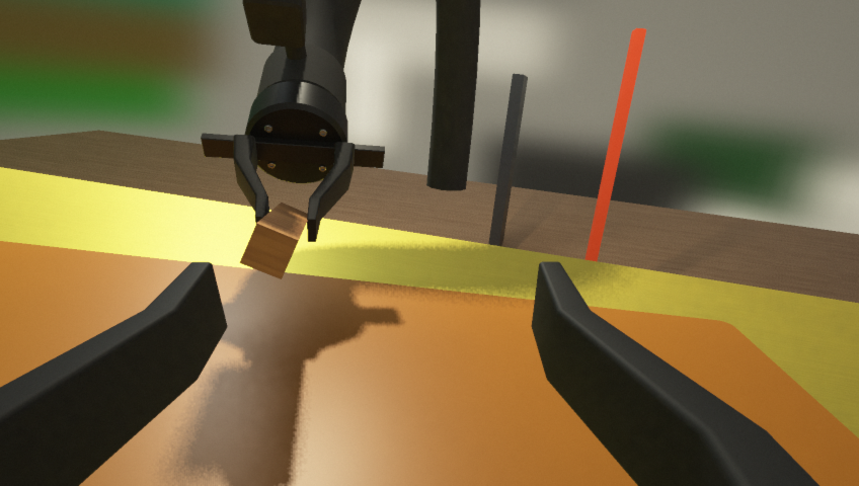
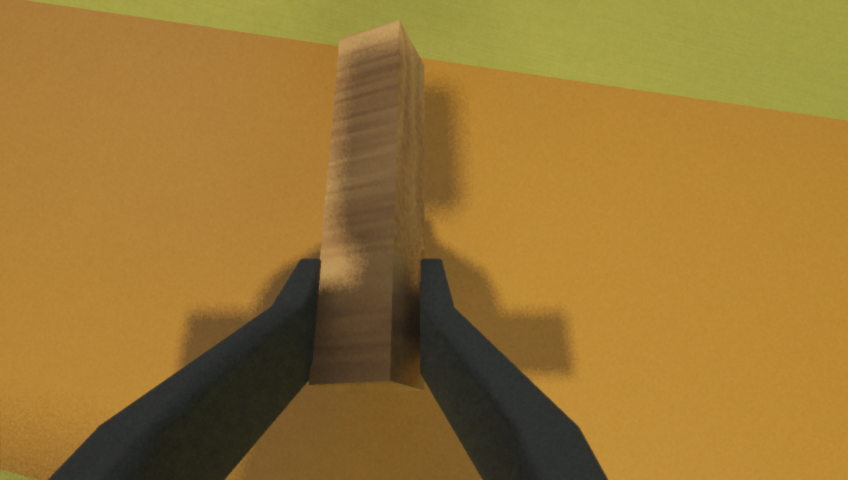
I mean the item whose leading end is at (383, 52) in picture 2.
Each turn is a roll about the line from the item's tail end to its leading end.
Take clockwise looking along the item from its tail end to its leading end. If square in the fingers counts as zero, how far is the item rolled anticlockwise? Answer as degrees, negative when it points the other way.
+21

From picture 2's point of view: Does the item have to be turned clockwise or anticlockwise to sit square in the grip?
Clockwise

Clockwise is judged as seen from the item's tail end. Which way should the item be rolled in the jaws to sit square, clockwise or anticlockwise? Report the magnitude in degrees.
21° clockwise

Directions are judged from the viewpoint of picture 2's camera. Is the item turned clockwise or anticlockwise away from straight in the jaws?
Anticlockwise
